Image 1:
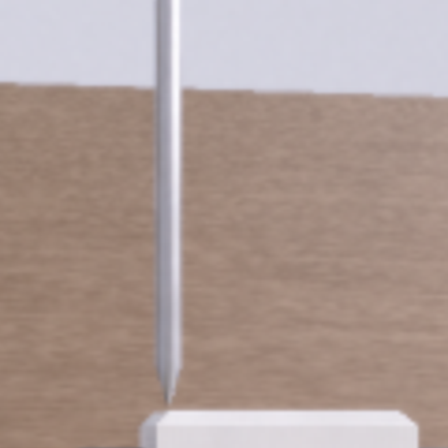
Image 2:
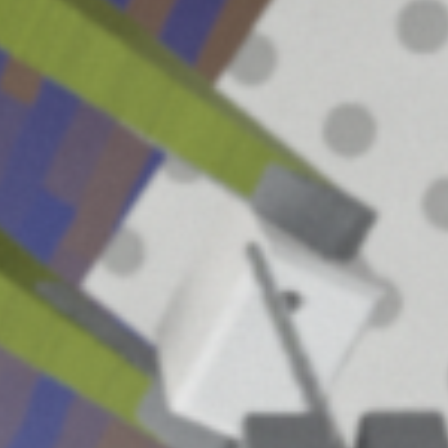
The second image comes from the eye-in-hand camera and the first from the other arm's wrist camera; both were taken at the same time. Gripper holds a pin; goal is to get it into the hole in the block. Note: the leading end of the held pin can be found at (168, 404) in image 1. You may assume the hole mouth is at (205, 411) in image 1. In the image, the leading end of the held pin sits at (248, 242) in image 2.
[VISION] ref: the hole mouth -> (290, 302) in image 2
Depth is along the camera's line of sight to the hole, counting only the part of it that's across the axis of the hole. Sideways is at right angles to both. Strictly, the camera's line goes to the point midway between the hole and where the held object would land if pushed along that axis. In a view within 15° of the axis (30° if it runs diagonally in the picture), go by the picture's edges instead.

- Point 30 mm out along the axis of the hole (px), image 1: (206, 103)
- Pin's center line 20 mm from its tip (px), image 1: (168, 186)
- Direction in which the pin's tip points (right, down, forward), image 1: [0.00, 1.00, 0.01]
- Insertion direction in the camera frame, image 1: [0.00, 1.00, 0.01]
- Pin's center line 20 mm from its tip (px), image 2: (273, 301)
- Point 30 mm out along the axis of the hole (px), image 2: (335, 403)
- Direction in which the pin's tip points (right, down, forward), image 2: [0.01, -0.37, 0.93]
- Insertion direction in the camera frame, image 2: [0.01, -0.37, 0.93]
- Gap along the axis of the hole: 0.5 mm
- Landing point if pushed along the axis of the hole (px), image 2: (248, 240)
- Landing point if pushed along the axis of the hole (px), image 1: (168, 410)
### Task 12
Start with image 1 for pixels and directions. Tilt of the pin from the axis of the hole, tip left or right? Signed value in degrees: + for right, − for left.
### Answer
0
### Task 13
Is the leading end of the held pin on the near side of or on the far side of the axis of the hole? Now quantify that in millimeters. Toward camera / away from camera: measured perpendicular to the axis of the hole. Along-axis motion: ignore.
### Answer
Near side, 8.7 mm
